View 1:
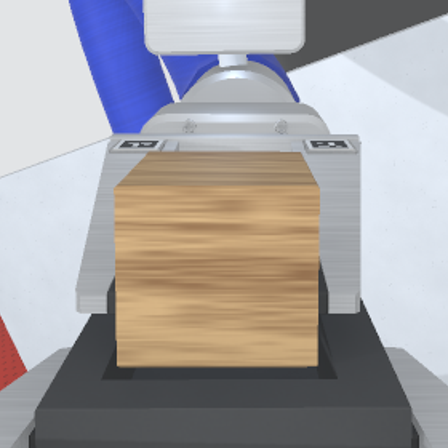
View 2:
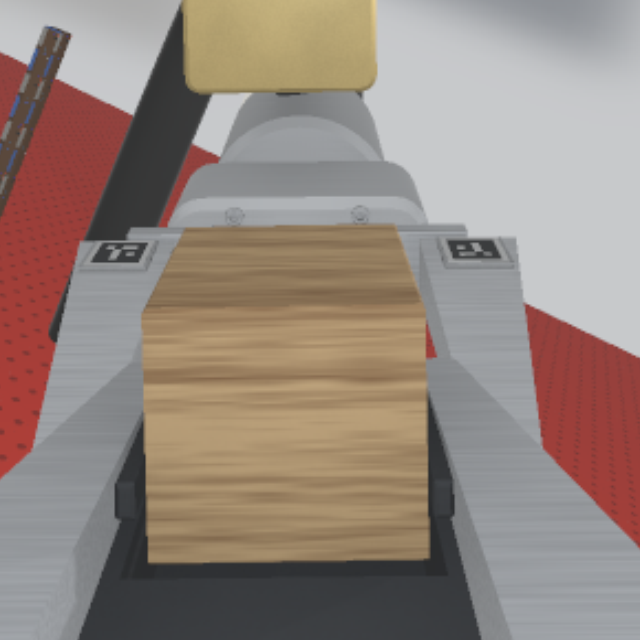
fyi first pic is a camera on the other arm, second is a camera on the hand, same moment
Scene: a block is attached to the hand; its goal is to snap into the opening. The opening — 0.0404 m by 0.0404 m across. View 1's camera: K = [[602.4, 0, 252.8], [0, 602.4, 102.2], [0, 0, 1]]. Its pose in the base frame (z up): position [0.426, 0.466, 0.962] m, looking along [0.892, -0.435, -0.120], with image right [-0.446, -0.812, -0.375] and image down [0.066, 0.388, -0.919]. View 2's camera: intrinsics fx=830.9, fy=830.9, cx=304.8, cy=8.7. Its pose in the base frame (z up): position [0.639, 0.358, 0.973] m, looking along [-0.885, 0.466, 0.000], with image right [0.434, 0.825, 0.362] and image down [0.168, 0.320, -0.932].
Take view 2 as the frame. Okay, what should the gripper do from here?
It's lined up and straight, so push it straight in.
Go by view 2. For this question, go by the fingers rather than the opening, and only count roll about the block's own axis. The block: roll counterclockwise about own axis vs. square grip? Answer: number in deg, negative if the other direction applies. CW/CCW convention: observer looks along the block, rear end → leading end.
0
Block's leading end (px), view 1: [221, 322]
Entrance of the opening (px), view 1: [224, 325]
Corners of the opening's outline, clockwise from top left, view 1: [142, 286], [312, 285], [338, 378], [100, 380]
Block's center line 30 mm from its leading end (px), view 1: [221, 178]
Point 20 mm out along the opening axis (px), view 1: [223, 229]
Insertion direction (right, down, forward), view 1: [0.00, 1.00, 0.09]
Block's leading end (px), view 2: [291, 480]
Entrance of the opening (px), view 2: [287, 479]
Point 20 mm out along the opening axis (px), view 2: [285, 345]
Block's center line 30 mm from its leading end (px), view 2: [287, 277]
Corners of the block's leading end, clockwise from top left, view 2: [191, 420], [396, 416], [425, 559], [152, 564]
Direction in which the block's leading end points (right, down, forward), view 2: [0.02, 1.00, 0.03]
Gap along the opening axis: 0 mm
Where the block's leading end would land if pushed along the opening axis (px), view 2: [291, 481]
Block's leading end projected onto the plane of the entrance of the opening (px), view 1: [221, 323]
